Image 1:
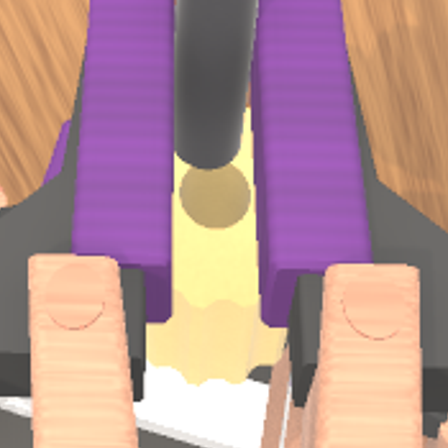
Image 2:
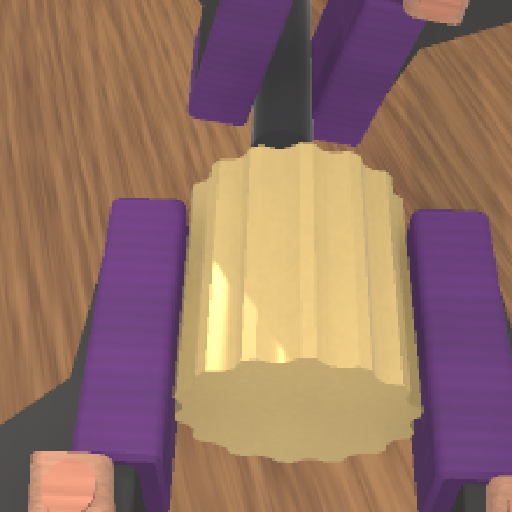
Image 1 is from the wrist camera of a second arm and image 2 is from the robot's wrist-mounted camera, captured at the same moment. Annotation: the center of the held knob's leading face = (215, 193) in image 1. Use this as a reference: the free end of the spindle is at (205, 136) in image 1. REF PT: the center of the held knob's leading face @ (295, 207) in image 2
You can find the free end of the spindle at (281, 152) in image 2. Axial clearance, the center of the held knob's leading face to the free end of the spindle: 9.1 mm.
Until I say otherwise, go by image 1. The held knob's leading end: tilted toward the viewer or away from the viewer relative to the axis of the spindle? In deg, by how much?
toward, 5°

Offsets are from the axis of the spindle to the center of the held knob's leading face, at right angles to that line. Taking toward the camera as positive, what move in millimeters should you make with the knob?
-0.9 mm

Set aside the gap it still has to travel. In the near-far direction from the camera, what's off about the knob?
It's too near the camera.
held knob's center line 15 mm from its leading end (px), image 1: (210, 250)
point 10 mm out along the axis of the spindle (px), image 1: (201, 188)
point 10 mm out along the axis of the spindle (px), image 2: (280, 217)
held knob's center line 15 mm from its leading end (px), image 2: (295, 330)
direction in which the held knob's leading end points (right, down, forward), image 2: [0.06, -0.70, 0.71]
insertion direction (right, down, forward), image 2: [0.06, -0.64, 0.77]
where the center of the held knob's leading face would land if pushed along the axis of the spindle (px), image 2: (295, 148)
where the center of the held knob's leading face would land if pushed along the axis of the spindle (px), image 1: (219, 146)

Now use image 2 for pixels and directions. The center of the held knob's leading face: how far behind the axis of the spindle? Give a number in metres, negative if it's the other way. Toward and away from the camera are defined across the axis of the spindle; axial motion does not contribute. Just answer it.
-0.0006

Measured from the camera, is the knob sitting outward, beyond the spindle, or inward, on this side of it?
Inward
